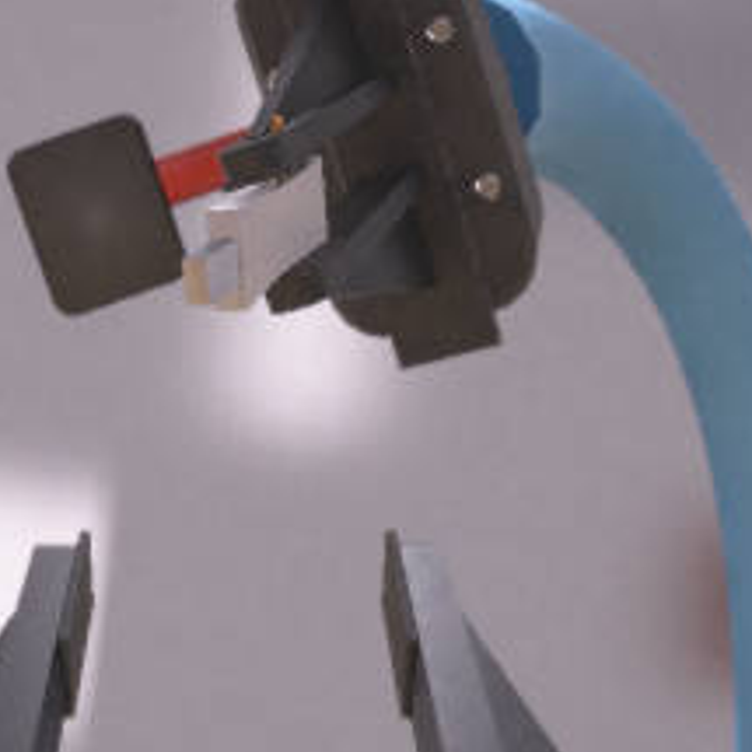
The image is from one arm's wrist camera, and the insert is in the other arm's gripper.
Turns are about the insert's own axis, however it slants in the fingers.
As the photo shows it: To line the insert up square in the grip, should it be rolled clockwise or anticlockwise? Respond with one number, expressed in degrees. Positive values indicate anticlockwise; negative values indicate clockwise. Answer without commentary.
14
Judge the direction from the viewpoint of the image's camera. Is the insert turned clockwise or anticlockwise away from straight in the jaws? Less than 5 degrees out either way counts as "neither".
Clockwise
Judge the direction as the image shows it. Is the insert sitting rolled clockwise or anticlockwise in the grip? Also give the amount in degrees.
Clockwise, 14 degrees
